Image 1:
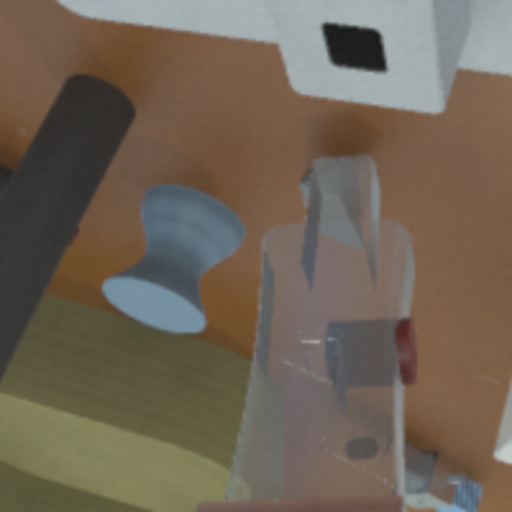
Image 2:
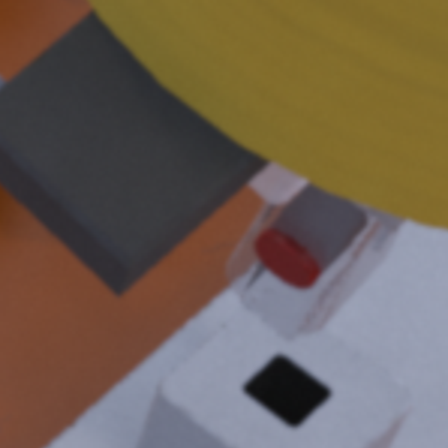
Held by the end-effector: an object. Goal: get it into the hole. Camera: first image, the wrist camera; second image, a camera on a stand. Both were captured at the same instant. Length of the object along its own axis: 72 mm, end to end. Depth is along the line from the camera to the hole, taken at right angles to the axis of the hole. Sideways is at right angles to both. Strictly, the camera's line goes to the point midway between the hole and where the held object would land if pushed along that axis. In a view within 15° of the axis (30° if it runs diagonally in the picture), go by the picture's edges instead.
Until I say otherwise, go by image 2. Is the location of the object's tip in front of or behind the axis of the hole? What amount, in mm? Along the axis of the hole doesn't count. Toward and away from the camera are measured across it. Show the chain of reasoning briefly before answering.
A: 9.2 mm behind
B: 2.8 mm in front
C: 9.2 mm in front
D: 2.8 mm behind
Image 2: tip at [284, 300], hole at [287, 390]
Image 1: tip at [347, 177], hole at [354, 48]
Let g be the gap along the axis, d the offset away from image 2's camera, and s the offset to the right in image 2
s ≈ -4.2 mm
In image 2 it looks 8.9 mm out along the axis: 0.62 g + 0.78 d + 0.01 s = 8.9
In image 1 it looks 4.9 mm across the axis (right is positive): -0.74 d - 0.68 s = 4.9
Solving: g = 17.9 mm, d = -2.8 mm
=> B
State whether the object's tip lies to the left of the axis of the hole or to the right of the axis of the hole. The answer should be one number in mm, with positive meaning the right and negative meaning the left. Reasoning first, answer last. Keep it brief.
Tip at [284, 300], hole at [287, 390]
Gap along the axis ≈ 17.8 mm
Pushed straight in, it lands at [245, 393]
Its miss has a component of 37.4 px to the left
Scale that way ≈ 8.95 px/mm
Offset = 37.4 / 8.95 = 4.2 mm
=> -4.2
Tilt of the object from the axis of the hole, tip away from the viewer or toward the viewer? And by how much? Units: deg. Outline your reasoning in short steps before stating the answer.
If it were straight, the object would be seen about 41° from end-on
It's seen about 24° from end-on
Its tail end leans 41 - 24 = 17° toward the viewer, so its tip points away from the viewer
=> 17° away
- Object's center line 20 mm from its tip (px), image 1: [335, 307]
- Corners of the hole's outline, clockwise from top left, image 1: [321, 23], [379, 30], [386, 72], [332, 65]
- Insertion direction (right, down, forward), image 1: [0.25, -0.85, 0.47]
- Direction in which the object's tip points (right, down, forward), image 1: [0.01, -0.78, 0.62]
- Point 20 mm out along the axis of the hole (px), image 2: [334, 285]
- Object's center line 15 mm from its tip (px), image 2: [313, 247]
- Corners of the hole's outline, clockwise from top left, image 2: [241, 388], [280, 352], [333, 392], [294, 428]
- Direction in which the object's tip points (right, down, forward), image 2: [0.05, 0.36, 0.93]
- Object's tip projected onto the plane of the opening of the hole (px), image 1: [387, 69]
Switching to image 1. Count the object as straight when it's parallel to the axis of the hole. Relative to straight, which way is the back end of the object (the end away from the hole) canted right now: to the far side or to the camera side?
Camera side
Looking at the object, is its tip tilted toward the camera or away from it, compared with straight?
away
